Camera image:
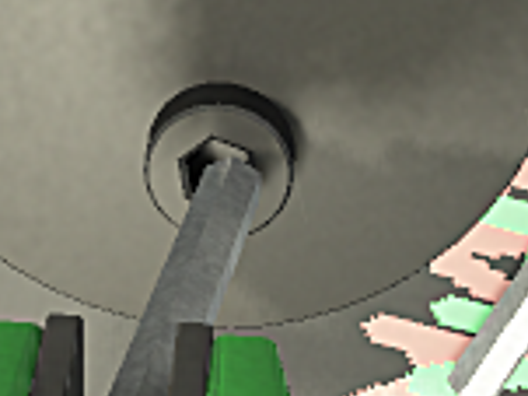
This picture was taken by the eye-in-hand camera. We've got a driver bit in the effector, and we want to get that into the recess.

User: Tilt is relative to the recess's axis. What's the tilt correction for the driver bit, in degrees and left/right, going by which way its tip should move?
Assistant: 7° left

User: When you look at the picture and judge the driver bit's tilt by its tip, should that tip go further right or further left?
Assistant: The tip should go further left.

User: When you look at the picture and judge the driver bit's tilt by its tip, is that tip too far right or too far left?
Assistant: The tip is too far right.

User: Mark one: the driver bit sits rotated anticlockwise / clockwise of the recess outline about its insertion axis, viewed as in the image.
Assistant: clockwise

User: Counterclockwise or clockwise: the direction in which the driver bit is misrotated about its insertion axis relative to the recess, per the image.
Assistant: clockwise

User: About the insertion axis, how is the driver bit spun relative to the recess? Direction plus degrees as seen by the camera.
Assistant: CW 11°

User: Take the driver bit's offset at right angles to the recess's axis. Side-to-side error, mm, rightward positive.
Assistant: 1.3 mm

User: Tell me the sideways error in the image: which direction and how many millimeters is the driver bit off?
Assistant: Right, 1.3 mm
